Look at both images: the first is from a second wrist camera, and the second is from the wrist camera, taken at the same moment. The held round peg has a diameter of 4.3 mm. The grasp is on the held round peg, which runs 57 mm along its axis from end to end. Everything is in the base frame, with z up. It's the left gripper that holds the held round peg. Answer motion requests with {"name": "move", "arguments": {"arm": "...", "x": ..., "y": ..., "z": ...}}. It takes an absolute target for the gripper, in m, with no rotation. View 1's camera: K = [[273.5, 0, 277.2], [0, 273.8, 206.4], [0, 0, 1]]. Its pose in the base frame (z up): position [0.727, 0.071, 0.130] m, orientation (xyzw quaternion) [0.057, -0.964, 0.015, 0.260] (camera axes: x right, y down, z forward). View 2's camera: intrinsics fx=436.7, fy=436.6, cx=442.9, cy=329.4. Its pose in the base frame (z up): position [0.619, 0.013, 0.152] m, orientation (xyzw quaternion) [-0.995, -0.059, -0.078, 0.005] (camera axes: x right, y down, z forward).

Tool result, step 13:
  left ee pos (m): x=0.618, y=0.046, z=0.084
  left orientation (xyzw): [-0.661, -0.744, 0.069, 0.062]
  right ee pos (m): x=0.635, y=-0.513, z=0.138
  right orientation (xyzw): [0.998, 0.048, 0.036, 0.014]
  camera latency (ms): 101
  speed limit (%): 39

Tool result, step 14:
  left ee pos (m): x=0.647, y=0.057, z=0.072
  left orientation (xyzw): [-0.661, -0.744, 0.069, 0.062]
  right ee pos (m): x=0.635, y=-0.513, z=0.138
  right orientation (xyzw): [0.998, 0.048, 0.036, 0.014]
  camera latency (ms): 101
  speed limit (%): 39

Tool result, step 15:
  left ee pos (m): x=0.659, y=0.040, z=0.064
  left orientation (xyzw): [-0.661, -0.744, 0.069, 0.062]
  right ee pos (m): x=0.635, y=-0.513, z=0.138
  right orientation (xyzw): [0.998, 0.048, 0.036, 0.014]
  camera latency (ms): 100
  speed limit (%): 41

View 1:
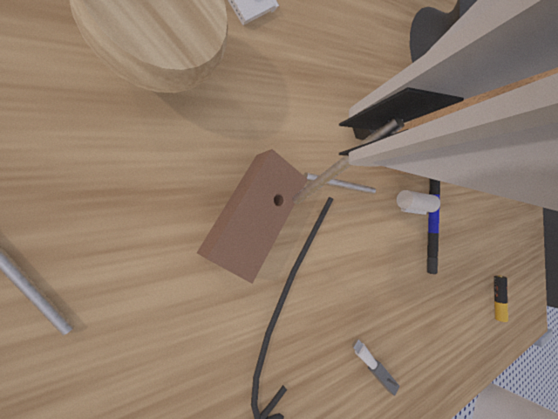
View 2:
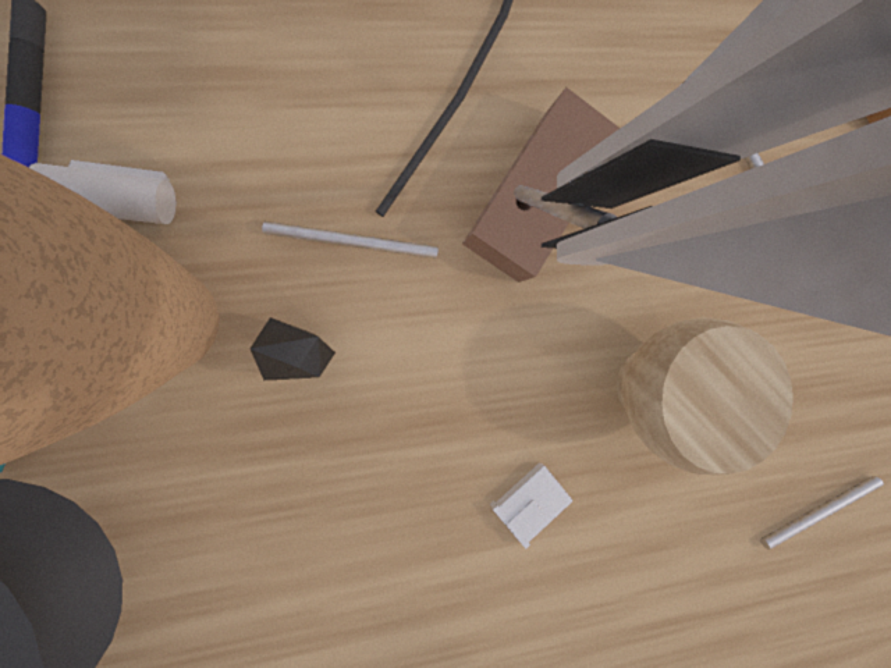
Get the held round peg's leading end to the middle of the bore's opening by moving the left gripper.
{"name": "move", "arguments": {"arm": "left", "x": 0.663, "y": 0.040, "z": 0.056}}
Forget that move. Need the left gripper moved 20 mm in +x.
{"name": "move", "arguments": {"arm": "left", "x": 0.679, "y": 0.040, "z": 0.064}}
